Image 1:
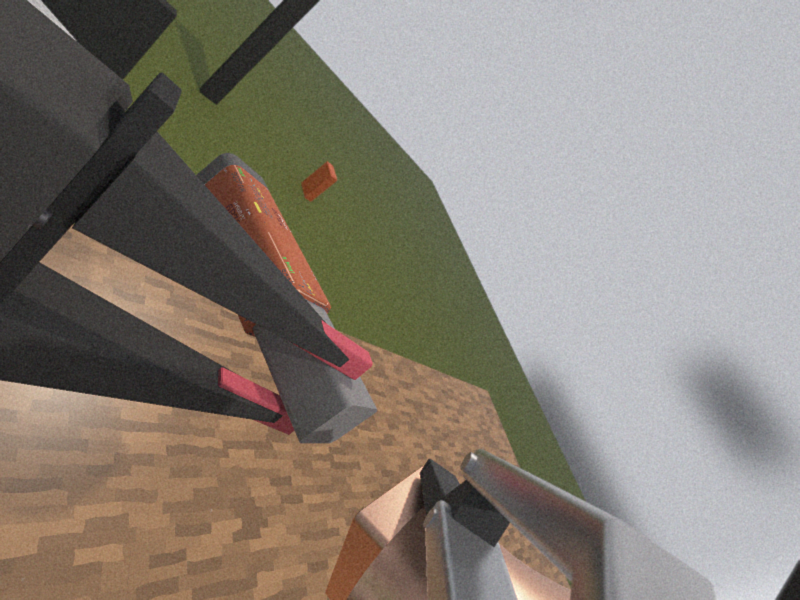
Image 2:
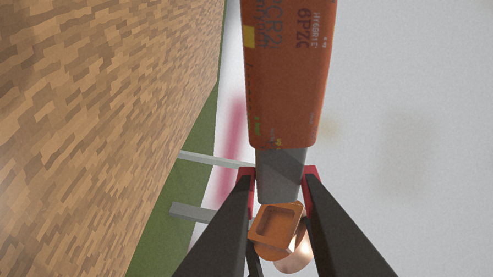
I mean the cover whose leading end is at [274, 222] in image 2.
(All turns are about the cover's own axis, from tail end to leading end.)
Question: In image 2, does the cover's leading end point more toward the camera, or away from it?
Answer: toward
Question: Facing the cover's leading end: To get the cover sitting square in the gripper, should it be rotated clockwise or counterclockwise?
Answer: counterclockwise
